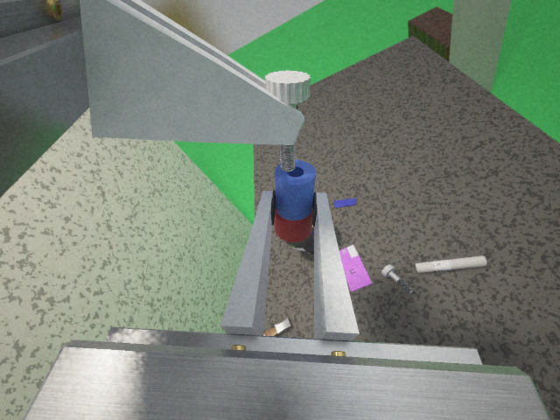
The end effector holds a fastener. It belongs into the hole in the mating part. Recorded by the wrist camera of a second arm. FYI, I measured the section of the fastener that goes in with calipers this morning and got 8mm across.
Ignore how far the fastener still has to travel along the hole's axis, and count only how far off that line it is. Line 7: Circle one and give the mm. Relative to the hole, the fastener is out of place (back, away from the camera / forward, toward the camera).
Back, away from the camera, 2.2 mm
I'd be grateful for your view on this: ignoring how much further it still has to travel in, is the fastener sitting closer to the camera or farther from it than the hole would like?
farther
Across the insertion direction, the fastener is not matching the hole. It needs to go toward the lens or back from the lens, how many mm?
Toward the lens, 2.2 mm.
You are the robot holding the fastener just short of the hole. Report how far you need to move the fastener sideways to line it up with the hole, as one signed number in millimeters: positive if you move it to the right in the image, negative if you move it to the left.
+4.1 mm
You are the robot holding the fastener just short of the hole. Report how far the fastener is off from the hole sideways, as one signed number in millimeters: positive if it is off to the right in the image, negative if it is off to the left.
-4.1 mm
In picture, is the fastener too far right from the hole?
No
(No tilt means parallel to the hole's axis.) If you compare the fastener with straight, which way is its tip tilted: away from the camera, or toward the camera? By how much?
Toward the camera, 3 degrees
